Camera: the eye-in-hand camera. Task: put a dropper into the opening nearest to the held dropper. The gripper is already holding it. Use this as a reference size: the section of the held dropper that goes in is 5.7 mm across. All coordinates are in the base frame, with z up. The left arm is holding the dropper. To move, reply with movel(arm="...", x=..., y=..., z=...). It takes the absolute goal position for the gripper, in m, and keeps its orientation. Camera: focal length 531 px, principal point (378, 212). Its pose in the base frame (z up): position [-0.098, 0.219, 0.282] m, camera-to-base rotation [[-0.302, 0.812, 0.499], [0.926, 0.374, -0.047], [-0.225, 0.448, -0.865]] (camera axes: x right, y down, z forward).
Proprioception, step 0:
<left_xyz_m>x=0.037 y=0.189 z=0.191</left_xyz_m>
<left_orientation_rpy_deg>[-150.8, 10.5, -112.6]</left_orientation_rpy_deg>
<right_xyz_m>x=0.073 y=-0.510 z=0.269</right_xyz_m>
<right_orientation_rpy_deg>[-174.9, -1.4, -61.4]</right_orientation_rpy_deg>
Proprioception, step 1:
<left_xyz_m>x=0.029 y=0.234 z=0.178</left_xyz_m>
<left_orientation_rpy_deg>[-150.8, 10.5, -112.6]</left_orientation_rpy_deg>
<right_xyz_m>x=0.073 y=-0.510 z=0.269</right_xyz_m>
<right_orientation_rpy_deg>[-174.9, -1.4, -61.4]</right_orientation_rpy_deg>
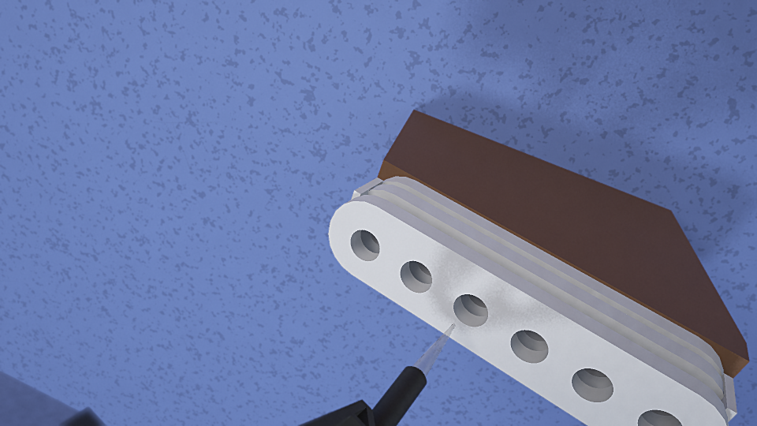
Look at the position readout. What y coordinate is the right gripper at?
-0.510 m
